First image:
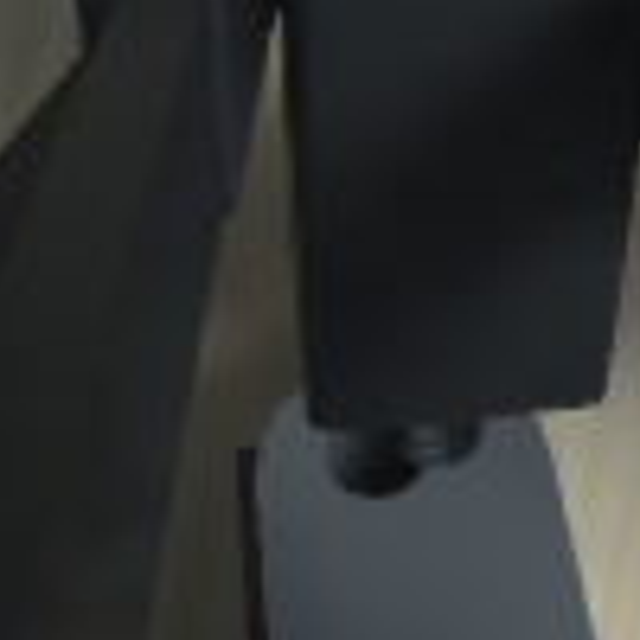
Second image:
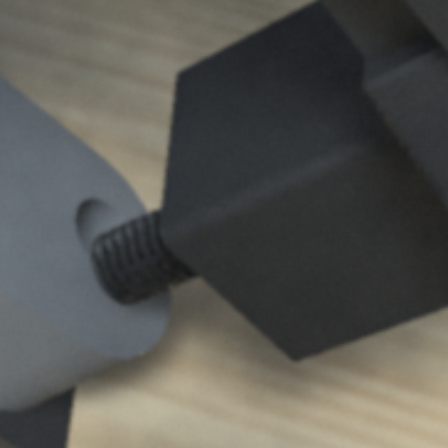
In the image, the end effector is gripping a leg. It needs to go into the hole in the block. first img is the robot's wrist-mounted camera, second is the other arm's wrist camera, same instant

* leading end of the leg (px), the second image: (114, 270)
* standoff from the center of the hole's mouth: 1.6 mm
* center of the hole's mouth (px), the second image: (106, 237)
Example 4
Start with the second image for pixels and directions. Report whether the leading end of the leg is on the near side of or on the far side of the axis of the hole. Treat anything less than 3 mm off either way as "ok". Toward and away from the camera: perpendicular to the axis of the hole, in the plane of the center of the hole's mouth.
near side
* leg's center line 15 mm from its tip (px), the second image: (237, 216)
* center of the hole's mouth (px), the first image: (375, 453)
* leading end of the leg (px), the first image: (434, 434)
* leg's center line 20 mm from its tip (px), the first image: (441, 266)
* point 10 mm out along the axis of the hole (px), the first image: (374, 384)
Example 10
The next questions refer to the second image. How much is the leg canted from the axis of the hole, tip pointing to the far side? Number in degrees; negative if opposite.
-2
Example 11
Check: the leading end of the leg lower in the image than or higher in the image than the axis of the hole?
lower
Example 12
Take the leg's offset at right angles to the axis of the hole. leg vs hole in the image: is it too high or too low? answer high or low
low
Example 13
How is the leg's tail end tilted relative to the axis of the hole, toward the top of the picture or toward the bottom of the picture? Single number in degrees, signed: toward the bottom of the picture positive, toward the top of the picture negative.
4
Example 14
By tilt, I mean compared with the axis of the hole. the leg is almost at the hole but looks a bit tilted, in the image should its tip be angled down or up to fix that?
its tip should be angled down.
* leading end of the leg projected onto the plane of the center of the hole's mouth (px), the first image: (434, 444)
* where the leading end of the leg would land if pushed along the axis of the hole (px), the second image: (103, 276)
